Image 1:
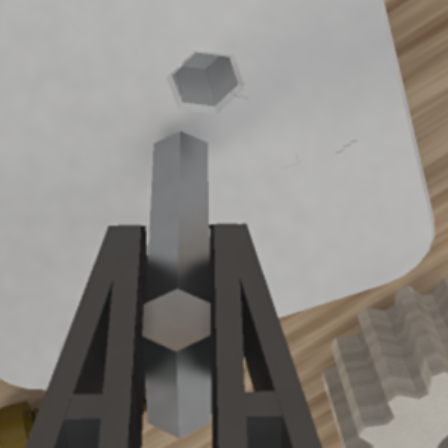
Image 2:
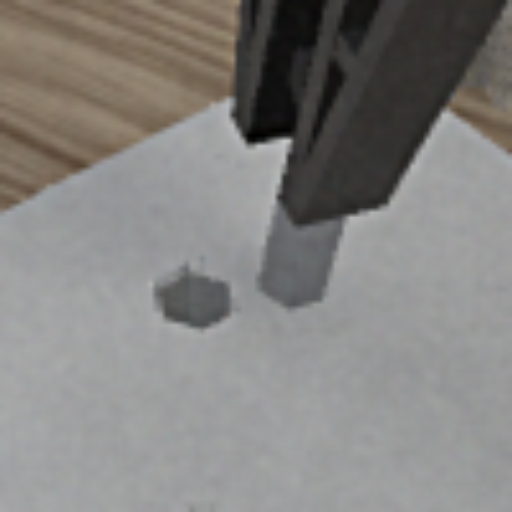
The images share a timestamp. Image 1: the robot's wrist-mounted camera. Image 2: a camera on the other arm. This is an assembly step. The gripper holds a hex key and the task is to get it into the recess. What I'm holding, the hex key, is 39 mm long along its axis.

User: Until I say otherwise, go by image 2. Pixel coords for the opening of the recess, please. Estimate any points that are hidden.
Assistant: (196, 296)
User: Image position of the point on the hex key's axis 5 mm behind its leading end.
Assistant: (297, 257)
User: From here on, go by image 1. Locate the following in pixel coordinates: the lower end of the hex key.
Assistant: (181, 152)
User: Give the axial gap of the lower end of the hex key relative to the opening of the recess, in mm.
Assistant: 1.7
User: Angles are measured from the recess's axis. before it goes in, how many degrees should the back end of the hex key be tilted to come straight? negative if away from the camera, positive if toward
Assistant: +3.0°
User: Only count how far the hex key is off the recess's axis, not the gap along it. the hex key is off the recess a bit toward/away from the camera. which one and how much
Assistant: away, 10.0 mm
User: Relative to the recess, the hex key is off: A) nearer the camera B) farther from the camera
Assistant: B
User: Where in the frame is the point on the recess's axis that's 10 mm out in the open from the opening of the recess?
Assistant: (216, 123)
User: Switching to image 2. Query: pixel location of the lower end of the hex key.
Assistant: (290, 283)
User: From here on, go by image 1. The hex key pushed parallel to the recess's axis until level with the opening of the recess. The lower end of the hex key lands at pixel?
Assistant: (179, 145)
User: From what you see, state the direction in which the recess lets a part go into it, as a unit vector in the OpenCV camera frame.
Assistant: [-0.15, -0.48, 0.86]
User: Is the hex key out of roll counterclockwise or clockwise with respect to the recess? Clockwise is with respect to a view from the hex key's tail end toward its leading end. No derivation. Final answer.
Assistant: Clockwise
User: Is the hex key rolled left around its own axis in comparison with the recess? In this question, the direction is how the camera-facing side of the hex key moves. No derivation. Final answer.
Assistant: No
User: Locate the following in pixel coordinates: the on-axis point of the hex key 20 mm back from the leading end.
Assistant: (179, 253)
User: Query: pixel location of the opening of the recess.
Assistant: (206, 82)
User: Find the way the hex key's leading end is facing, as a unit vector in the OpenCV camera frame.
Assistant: [-0.01, -0.55, 0.83]
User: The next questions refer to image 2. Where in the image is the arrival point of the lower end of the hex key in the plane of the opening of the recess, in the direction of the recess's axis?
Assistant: (290, 293)
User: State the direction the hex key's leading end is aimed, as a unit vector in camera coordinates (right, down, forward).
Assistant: [-0.25, 0.67, 0.70]
